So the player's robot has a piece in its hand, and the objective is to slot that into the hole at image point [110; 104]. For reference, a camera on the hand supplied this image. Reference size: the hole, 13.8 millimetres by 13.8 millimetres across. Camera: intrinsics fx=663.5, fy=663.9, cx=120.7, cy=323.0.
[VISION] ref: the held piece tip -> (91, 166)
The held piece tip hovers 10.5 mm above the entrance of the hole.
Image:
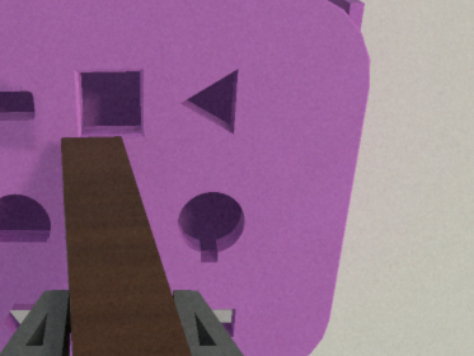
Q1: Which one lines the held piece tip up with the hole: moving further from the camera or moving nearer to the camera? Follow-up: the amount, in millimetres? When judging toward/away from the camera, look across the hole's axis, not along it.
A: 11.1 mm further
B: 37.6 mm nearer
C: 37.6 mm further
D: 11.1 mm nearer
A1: D
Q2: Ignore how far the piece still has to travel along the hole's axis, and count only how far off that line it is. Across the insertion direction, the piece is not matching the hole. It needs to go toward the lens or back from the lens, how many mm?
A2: Toward the lens, 11.1 mm.
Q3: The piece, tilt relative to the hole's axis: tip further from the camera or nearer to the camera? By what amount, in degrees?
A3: further, 2°
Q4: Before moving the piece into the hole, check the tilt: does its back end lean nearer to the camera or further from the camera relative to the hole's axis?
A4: nearer
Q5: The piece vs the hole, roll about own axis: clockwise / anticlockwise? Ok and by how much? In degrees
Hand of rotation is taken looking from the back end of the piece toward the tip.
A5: clockwise, 2°
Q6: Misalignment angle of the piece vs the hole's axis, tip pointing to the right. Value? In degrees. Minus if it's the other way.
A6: -7
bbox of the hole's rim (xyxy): [77, 71, 140, 135]
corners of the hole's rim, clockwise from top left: (77, 73), (140, 71), (140, 134), (81, 135)
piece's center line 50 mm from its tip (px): (109, 272)
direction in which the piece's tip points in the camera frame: [-0.09, -0.53, 0.84]
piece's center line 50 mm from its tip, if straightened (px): (68, 275)
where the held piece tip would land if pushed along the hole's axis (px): (95, 150)
